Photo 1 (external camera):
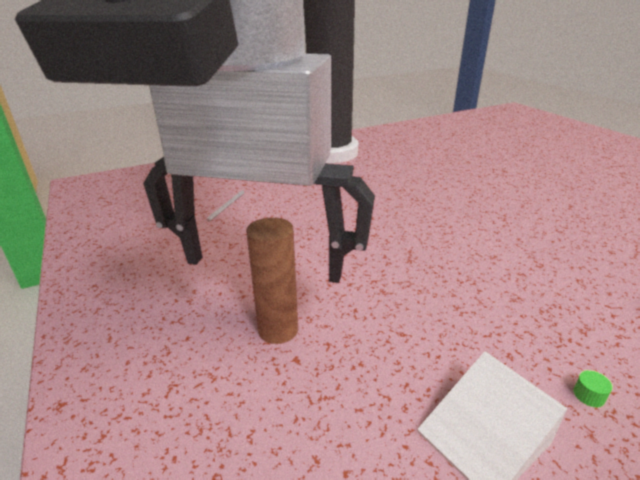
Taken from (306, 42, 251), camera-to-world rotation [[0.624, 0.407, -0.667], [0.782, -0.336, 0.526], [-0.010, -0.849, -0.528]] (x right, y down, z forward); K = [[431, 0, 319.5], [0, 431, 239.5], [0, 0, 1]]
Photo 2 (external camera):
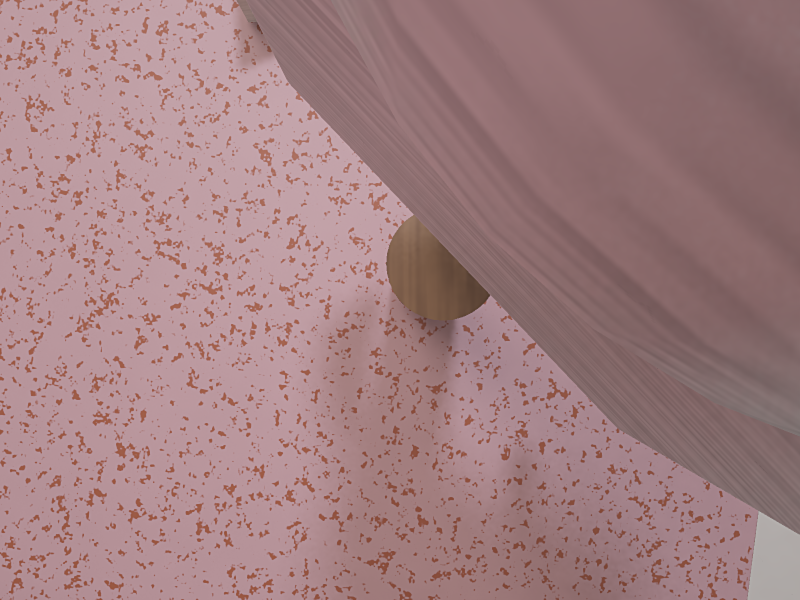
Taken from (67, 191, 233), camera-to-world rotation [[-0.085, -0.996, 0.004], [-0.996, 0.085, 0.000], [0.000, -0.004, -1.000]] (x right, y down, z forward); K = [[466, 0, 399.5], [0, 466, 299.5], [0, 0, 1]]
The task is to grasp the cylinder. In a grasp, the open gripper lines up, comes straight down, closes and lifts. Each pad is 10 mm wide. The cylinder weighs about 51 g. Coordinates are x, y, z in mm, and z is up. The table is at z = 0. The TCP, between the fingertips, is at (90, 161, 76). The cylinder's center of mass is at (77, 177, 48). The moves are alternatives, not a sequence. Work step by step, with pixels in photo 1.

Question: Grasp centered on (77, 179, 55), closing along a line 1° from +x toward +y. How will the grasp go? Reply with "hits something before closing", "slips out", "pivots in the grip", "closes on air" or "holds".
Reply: Open fingertips: (242, 249) and (314, 306)
Their height above the table: 55 mm
Way in: clear.
The fingers overlap it by 41 mm from their tips.
Width at the pads: 34 mm
Once gripped, the pads press on it head-on.
Weight: about 51 g
Center of mass: (274, 282), 2 mm horizontally from the middle of where it's gripped
The pads can hold that.
Answer: holds

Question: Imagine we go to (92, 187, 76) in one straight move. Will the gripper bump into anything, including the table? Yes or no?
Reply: Path of the gripper's tip: (262, 269) to (295, 257)
Height above the table: 76 mm to 76 mm
Nothing is in the way.
Answer: No

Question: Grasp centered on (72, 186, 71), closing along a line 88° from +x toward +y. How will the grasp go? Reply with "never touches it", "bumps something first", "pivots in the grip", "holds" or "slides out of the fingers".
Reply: Open fingertips: (220, 274) and (328, 232)
Their height above the table: 71 mm
Way in: clear.
The fingers overlap it by 26 mm from their tips.
Width at the pads: 35 mm
Once gripped, the pads press on it about 5° from head-on.
Weight: about 51 g
Center of mass: (274, 282), 5 mm horizontally from the middle of where it's gripped
The pads can hold that.
Answer: holds

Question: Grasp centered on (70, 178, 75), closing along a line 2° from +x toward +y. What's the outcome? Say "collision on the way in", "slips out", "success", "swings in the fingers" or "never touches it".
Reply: Open fingertips: (233, 226) and (307, 278)
Their height above the table: 75 mm
Way in: clear.
The fingers overlap it by 22 mm from their tips.
Width at the pads: 34 mm
Once gripped, the pads press on it head-on.
Weight: about 51 g
Center of mass: (274, 282), 1 mm horizontally from the middle of where it's gripped
The pads can hold that.
Answer: success

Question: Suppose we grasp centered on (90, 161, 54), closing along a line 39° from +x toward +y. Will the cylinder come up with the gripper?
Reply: Open fingertips: (204, 285) and (329, 302)
Their height above the table: 54 mm
Way in: clear.
The fingers overlap it by 43 mm from their tips.
They meet a corner or a slope.
That's too steep for friction to hold.
Answer: No

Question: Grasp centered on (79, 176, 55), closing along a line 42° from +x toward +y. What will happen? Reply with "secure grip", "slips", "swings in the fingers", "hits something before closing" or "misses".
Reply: Open fingertips: (214, 271) and (336, 282)
Their height above the table: 55 mm
Way in: clear.
The fingers overlap it by 41 mm from their tips.
Width at the pads: 34 mm
Once gripped, the pads press on it head-on.
Weight: about 51 g
Center of mass: (274, 282), 2 mm horizontally from the middle of where it's gripped
The pads can hold that.
Answer: secure grip

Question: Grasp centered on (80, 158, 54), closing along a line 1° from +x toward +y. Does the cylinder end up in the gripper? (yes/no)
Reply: Open fingertips: (222, 260) and (292, 322)
Their height above the table: 54 mm
Way in: clear.
The fingers overlap it by 42 mm from their tips.
They only catch its edge, so the first finger pushes it aside.
Answer: no

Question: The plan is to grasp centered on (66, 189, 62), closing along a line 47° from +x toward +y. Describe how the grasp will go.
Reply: Open fingertips: (218, 254) and (338, 259)
Their height above the table: 62 mm
Way in: clear.
The fingers overlap it by 35 mm from their tips.
They meet a corner or a slope.
That's too steep for friction to hold.
Answer: It slips out as the fingers close.
